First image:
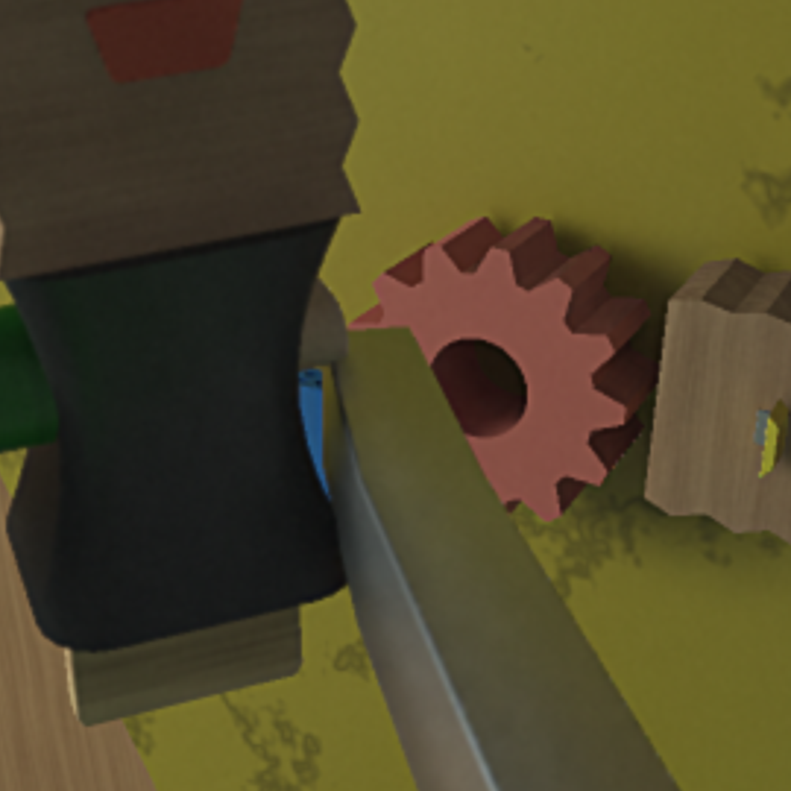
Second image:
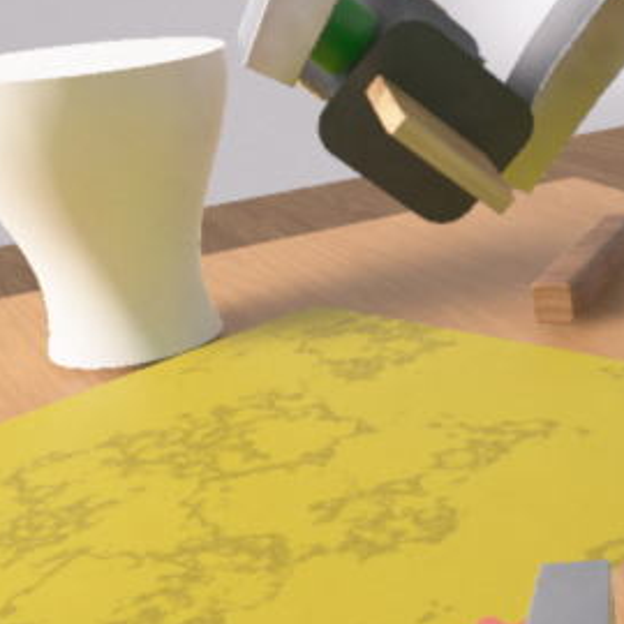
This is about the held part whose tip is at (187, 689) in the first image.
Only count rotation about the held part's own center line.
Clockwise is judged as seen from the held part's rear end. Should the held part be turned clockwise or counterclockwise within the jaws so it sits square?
Clockwise

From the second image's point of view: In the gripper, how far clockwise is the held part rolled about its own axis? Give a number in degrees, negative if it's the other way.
13

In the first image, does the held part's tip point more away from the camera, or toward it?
Away

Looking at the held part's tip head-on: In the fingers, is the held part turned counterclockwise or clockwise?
Clockwise
